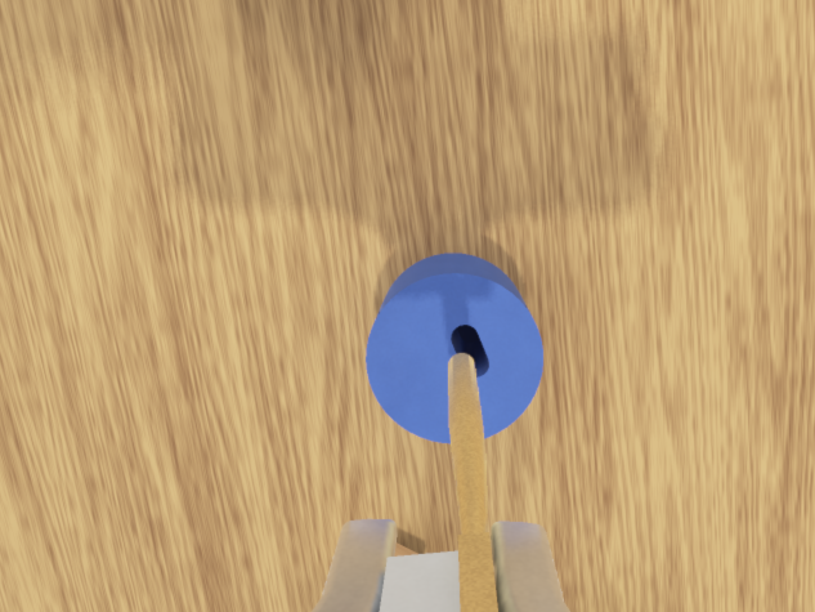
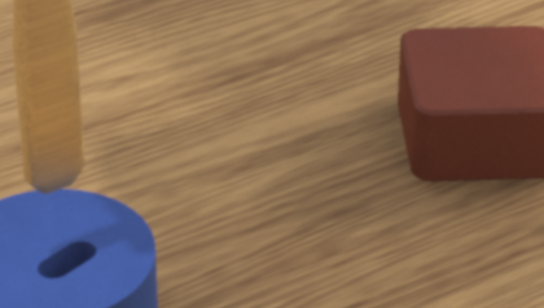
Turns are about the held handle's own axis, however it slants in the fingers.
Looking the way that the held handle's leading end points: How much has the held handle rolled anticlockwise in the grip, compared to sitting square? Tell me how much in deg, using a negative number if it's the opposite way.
7
